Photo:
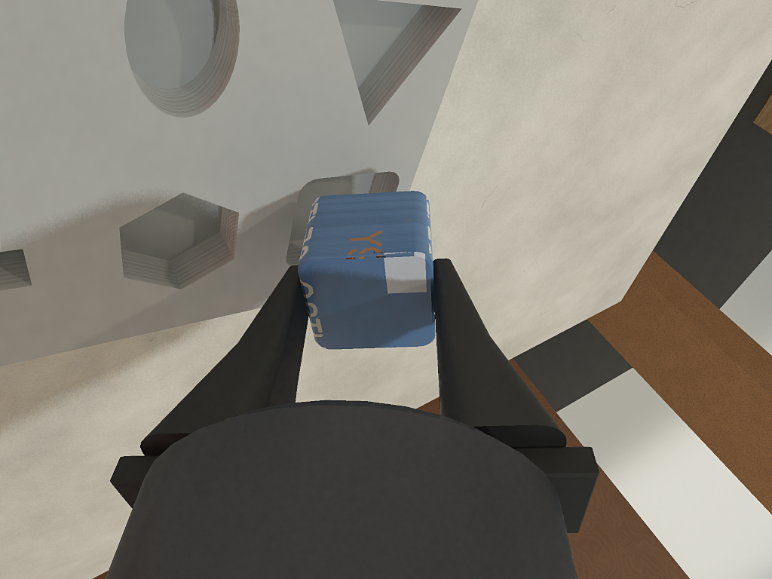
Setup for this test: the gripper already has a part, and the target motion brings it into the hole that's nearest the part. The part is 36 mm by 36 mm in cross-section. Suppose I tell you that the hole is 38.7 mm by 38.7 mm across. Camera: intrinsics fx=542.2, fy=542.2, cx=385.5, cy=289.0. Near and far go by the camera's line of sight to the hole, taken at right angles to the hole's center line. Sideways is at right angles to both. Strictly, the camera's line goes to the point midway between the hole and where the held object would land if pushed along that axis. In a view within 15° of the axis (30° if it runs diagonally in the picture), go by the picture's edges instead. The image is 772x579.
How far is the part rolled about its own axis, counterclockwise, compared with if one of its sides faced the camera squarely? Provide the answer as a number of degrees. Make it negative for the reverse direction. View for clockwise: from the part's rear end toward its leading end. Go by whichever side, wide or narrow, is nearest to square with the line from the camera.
9
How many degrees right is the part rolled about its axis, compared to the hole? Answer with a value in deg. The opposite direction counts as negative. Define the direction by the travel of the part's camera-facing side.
-19
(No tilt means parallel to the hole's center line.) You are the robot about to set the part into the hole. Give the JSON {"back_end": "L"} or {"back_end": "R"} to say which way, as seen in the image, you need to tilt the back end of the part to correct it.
{"back_end": "R"}
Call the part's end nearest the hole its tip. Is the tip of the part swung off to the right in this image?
Yes.
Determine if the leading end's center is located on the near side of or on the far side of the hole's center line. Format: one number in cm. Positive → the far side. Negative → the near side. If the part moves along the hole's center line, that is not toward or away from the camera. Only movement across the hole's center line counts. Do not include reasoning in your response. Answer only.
-0.59
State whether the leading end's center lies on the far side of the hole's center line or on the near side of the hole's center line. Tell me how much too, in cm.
0.59 cm to the near side
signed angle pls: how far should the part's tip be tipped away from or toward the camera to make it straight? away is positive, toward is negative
-24°
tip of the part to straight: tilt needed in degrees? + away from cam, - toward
-24°
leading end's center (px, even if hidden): [374, 240]
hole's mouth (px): [342, 220]
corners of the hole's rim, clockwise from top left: [301, 180], [403, 170], [375, 252], [283, 270]
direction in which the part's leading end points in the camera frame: [0.03, -0.67, 0.74]
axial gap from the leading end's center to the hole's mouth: 1.91 cm
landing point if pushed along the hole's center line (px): [347, 203]
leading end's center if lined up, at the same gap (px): [368, 257]
